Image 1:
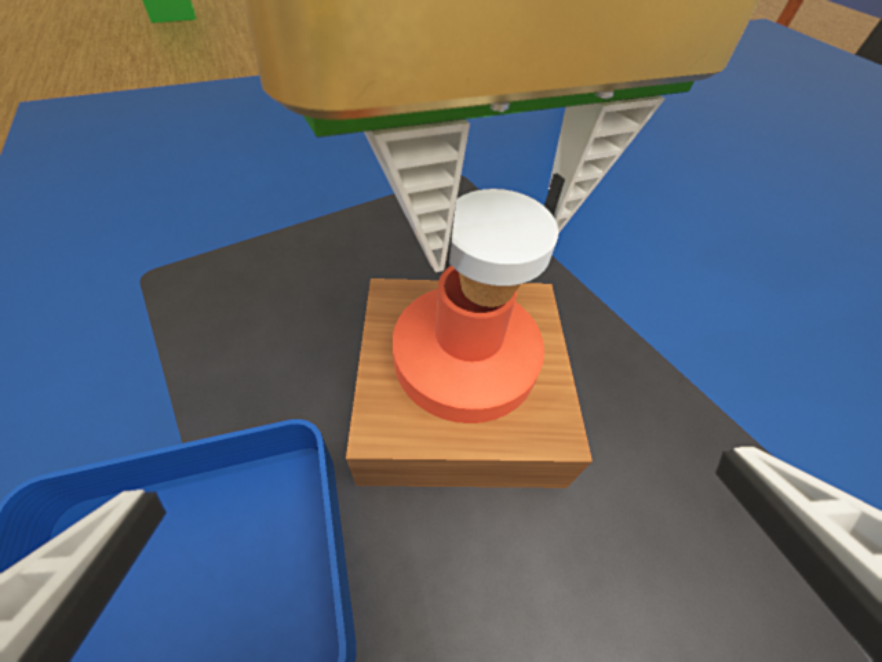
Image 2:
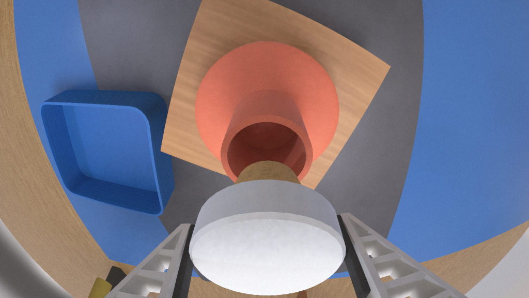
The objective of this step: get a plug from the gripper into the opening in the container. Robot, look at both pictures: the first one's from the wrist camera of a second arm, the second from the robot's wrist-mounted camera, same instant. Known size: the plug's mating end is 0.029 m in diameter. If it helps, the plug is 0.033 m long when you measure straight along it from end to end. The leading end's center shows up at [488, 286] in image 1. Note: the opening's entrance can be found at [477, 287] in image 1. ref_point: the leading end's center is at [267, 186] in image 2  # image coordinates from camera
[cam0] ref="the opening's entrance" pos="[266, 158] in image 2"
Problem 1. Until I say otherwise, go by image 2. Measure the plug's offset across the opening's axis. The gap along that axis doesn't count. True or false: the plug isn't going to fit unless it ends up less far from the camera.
True
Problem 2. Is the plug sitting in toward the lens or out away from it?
out
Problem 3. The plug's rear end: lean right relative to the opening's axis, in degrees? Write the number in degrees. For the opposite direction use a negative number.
0
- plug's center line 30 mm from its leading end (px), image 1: [499, 228]
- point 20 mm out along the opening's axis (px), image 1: [483, 252]
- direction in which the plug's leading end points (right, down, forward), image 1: [-0.05, 0.61, 0.79]
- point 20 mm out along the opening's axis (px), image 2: [266, 195]
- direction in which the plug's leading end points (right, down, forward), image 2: [0.01, -0.51, 0.86]
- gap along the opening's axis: 7.5 mm
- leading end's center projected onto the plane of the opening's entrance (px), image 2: [267, 173]
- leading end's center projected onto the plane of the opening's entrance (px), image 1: [485, 298]
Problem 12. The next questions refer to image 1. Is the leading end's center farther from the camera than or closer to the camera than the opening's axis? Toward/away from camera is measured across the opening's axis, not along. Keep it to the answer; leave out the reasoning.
closer
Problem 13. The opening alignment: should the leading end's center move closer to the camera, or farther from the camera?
farther
